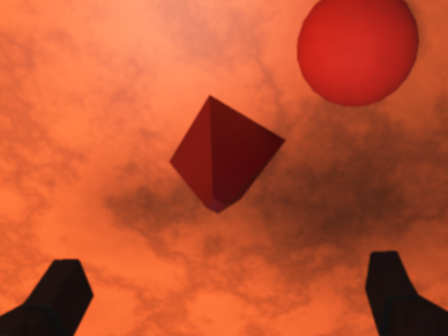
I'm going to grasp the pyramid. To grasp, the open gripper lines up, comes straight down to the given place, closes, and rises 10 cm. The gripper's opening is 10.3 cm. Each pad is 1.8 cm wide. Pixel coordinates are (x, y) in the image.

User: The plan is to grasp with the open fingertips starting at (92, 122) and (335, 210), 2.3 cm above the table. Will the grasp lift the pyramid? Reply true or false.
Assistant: true
